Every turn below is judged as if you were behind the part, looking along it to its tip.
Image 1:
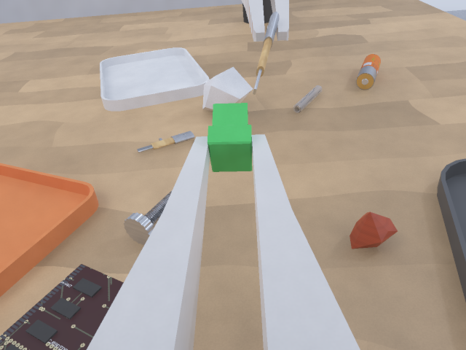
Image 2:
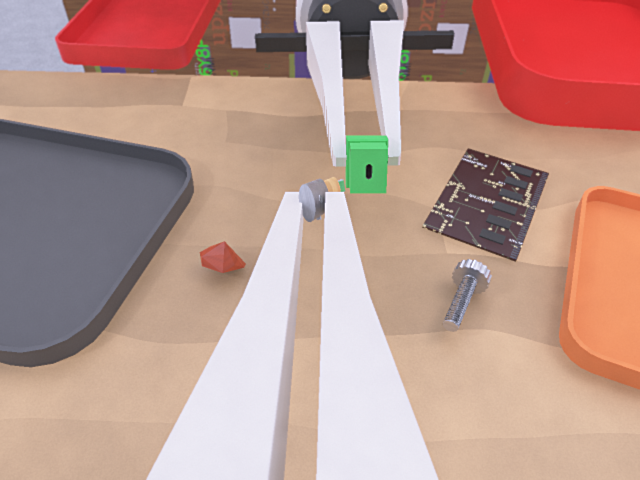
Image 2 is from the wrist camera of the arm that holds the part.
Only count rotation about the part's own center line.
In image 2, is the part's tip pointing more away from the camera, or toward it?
Away
